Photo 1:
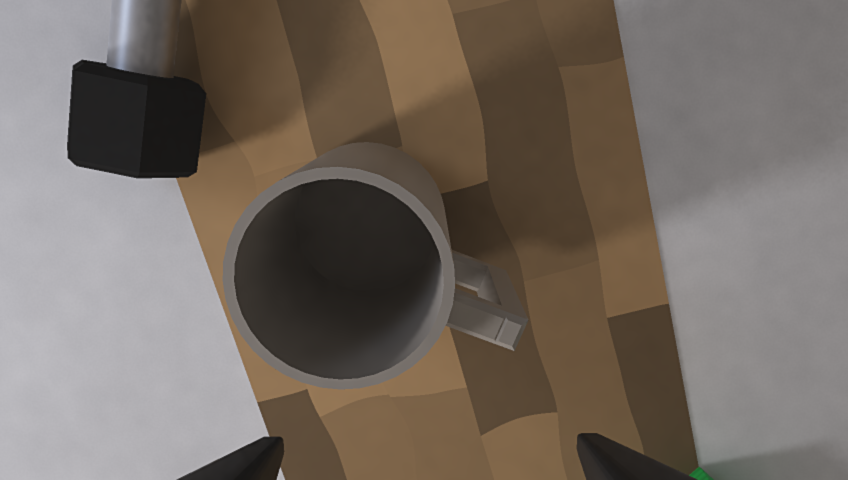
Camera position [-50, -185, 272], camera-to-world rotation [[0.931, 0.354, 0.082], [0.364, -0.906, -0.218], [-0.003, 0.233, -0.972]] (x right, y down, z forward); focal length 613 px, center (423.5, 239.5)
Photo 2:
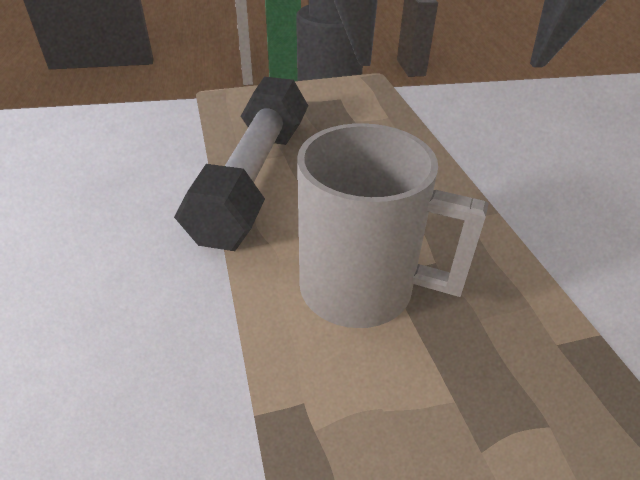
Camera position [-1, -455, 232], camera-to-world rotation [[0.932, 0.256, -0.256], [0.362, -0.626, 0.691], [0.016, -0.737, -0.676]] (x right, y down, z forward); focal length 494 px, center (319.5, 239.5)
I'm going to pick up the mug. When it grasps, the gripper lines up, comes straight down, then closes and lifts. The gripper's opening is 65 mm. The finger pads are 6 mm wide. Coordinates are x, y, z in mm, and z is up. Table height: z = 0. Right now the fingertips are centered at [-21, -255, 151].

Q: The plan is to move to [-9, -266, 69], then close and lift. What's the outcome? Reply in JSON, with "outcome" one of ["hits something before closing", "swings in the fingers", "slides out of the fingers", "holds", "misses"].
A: {"outcome": "hits something before closing"}

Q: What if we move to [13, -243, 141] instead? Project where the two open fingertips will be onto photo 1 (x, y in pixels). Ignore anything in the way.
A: [448, 426] and [723, 423]
